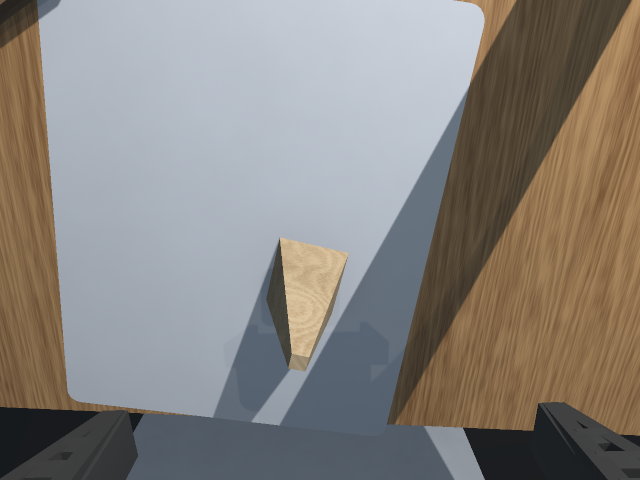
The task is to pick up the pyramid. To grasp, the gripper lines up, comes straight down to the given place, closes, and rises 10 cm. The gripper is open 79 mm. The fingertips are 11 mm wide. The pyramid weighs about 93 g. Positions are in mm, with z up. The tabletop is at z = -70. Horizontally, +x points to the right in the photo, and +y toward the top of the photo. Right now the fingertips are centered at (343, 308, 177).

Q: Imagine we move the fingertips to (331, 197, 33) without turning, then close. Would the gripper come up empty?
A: Yes.

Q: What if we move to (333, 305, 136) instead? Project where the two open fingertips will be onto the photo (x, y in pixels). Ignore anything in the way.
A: (161, 334) and (429, 328)

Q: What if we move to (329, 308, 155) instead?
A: (116, 364) and (433, 358)
